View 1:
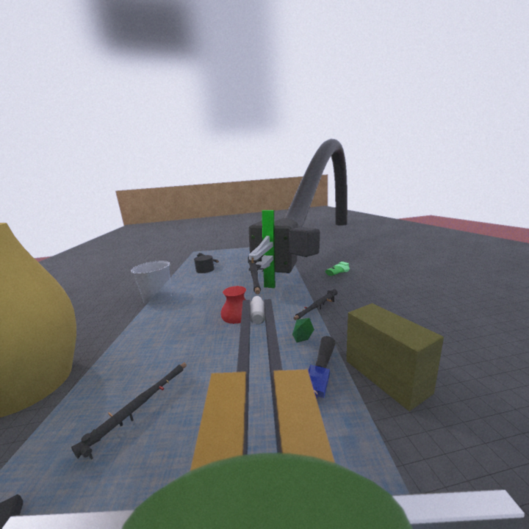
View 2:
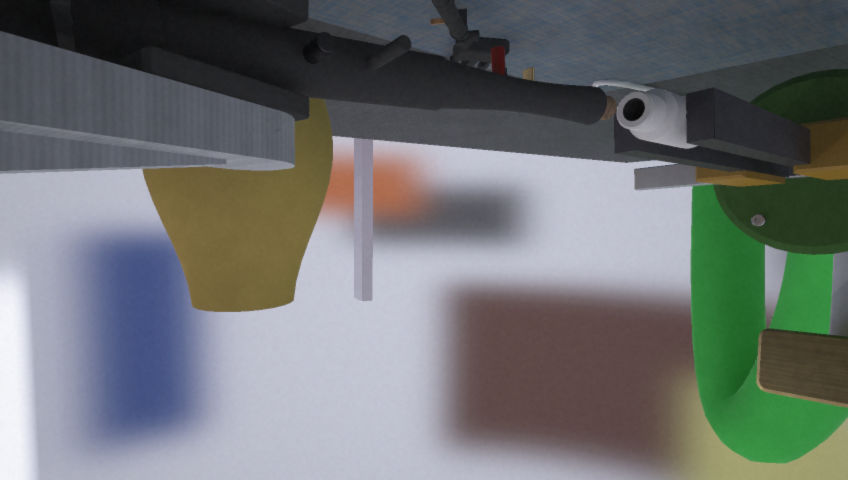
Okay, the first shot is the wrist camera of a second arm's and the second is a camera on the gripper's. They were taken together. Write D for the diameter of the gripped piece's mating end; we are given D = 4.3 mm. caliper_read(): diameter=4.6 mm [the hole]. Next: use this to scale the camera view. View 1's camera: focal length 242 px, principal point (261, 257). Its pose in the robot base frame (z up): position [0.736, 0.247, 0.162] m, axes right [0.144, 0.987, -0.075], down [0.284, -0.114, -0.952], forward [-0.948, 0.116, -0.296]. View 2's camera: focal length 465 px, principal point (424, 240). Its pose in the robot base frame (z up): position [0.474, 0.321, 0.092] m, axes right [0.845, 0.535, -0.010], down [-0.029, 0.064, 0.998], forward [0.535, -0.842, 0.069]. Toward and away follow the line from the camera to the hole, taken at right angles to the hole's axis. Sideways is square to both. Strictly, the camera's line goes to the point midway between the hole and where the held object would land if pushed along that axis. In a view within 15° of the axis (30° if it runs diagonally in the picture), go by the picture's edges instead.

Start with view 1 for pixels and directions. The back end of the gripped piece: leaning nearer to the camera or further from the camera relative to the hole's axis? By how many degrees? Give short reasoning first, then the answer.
Tip at (257, 292)
50 mm back along its center line: (253, 269)
If it were straight, that would be at (256, 271)
The difference has a component of 2.0 px nearer to the camera
At about 0.9 px/mm, that's 2.0 / 0.9 = 2.2 mm
Its back end leans asin(2.2 / 50) = 3° that way, so its tip points further from the camera
So: Nearer, 3°

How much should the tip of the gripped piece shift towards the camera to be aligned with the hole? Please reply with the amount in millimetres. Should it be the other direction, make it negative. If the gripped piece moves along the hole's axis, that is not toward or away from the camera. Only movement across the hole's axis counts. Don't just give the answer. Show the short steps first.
View 1: tip at (257, 292), hole at (257, 300)
View 2: tip at (606, 108), hole at (633, 109)
Let g be the gap along the axis, d the offset away from view 1's camera, and s the offset to the right in view 1
s ≈ 0.8 mm
In view 1 it looks 6.6 mm out along the axis: 0.45 g - 0.89 d = 6.6
In view 2 it looks 4.5 mm out along the axis: 0.49 g + 0.37 d - 0.79 s = 4.5
Solving: g = 11.6 mm, d = -1.5 mm
So: -1.5

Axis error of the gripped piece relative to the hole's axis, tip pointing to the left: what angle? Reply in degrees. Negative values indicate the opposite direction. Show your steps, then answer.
Tip at (257, 292)
50 mm back along its center line: (253, 269)
If it were straight, that would be at (256, 271)
The difference has a component of 3.0 px to the left
At about 0.96 px/mm, that's 3.0 / 0.96 = 3.1 mm
Its back end leans asin(3.1 / 50) = 4° that way, so its tip points to the right
So: -4

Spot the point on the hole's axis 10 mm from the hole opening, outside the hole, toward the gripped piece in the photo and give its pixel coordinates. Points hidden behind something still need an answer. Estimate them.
(256, 294)

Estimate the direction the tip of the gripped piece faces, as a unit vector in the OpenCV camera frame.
[0.10, 0.33, -0.94]

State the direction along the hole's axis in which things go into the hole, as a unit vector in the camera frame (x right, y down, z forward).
[0.03, 0.29, -0.96]

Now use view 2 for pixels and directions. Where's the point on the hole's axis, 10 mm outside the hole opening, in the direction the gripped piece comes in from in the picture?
(607, 102)

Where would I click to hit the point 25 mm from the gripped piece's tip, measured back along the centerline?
(511, 94)

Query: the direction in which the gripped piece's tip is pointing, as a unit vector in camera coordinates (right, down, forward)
[0.82, -0.08, 0.57]

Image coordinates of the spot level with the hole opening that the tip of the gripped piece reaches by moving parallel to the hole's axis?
(637, 116)

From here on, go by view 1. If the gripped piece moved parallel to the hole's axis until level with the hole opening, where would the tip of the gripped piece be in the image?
(257, 298)

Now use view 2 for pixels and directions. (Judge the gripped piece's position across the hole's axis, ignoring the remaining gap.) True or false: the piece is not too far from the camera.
True

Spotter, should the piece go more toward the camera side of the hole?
No

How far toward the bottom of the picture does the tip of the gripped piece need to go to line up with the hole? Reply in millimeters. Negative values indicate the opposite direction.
-1.0

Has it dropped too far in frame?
Yes
